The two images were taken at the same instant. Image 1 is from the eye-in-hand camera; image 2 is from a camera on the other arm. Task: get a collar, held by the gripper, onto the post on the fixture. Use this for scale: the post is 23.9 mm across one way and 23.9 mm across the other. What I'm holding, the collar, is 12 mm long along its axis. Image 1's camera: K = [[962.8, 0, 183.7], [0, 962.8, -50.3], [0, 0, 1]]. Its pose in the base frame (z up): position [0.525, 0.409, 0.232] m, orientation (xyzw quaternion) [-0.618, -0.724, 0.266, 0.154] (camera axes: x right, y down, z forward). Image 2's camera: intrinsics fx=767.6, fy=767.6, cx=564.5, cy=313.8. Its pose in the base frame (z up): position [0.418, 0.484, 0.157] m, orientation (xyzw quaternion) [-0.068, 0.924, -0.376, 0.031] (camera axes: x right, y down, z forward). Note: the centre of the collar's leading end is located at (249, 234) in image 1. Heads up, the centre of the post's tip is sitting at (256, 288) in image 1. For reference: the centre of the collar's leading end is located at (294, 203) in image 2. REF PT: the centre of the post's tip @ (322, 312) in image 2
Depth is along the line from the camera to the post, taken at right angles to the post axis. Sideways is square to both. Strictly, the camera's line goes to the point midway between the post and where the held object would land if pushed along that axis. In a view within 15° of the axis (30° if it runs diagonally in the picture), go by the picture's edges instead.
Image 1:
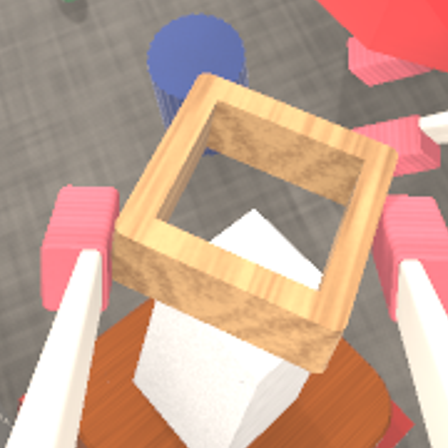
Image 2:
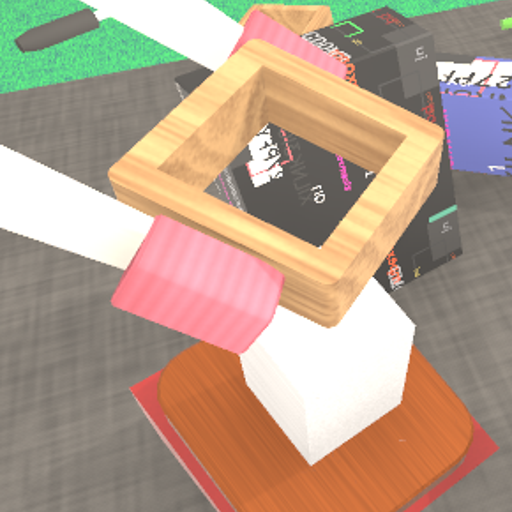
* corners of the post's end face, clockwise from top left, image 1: (162, 277), (254, 208), (348, 299), (258, 382)
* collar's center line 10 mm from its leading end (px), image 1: (261, 197)
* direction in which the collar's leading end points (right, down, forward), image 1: [-0.13, 0.75, 0.65]
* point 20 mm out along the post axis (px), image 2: (320, 254)
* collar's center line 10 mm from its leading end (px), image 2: (290, 162)
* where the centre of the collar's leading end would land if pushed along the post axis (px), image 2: (300, 278)
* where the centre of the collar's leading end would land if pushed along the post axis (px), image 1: (221, 311)

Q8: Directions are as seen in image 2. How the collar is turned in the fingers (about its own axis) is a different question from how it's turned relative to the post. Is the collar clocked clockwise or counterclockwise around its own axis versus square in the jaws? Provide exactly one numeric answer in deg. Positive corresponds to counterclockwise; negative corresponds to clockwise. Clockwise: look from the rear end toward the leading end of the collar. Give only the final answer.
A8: -21

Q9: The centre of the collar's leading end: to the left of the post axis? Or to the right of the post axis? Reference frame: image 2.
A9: left

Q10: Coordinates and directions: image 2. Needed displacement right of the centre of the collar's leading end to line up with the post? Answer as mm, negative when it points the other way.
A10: 3.6

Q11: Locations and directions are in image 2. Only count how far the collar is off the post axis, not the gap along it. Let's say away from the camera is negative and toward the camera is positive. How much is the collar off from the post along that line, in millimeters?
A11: -7.4 mm

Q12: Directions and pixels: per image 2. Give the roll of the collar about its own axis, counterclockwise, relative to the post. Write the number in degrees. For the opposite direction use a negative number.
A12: 24

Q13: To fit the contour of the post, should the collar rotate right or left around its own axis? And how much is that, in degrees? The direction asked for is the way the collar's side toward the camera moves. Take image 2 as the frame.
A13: 24° left

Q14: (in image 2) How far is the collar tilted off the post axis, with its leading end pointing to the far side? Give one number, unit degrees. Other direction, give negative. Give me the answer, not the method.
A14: -2

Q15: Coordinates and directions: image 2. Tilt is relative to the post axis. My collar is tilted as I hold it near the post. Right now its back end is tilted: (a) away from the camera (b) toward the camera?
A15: a
